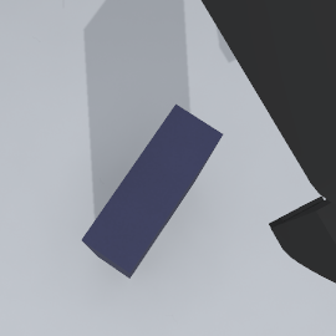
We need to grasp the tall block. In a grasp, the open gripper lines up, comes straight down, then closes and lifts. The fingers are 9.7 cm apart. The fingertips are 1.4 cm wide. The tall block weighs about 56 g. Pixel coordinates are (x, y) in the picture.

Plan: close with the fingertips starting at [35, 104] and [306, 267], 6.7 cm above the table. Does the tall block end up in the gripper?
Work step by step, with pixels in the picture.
Way in: clear.
The fingers overlap it by 0.6 cm from their tips.
Width at the pads: 1.7 cm
Once gripped, the pads press on it head-on.
Weight: about 56 g
Center of mass: [149, 205], 0.4 cm horizontally from the middle of where it's gripped
The pads can hold that.
Answer: Yes
